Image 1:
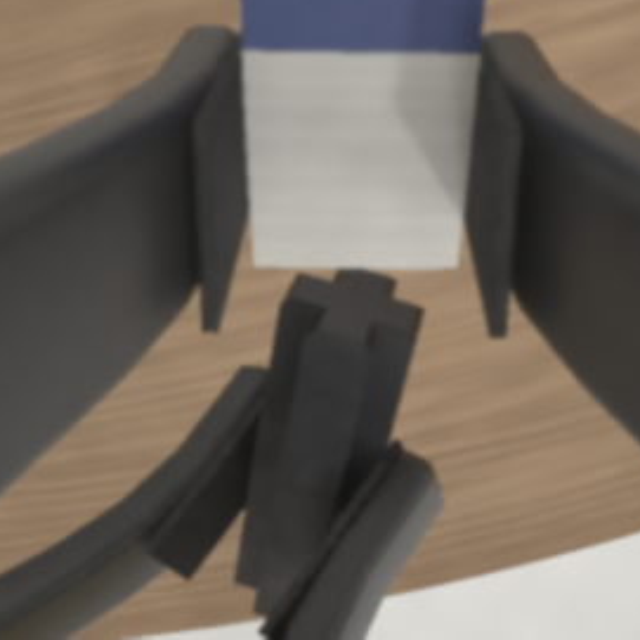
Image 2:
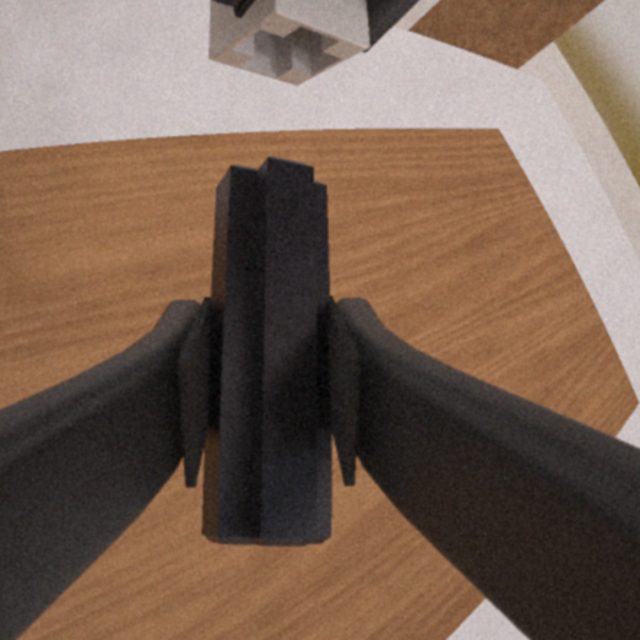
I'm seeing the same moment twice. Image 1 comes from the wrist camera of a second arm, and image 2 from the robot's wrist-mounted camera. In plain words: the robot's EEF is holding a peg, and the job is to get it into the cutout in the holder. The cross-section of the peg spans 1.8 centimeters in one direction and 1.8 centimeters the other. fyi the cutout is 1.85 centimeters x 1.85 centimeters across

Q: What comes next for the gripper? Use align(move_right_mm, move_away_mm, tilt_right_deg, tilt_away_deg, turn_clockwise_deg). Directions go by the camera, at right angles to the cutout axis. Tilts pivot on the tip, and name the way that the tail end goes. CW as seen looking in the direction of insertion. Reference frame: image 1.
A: align(-0.4, -6.4, 8, 10, 15)

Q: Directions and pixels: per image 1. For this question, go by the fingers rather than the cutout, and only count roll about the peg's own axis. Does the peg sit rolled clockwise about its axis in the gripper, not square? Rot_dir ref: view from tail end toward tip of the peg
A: yes

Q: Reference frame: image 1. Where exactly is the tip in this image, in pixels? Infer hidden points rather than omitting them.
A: x=355, y=301

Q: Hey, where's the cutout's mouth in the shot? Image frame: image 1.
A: x=354, y=204

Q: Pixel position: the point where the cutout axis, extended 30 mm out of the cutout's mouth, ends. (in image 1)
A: x=350, y=373

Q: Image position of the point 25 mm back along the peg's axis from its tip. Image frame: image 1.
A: x=325, y=435

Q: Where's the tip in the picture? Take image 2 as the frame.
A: x=271, y=180

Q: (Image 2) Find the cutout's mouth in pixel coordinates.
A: x=288, y=53

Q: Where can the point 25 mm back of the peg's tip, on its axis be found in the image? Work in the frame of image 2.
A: x=269, y=314

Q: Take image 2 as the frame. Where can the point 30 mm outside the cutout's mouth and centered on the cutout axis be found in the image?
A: x=291, y=212

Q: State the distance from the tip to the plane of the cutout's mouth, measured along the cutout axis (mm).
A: 22.7

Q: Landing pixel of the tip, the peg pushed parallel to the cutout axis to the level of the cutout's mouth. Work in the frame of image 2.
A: x=269, y=67

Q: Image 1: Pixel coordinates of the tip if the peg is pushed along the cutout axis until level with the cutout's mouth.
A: x=358, y=167

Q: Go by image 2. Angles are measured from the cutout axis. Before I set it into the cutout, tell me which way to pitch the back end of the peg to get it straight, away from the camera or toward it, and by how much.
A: Away from the camera by 13°

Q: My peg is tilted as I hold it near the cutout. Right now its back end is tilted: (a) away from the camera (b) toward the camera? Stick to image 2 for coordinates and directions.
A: b
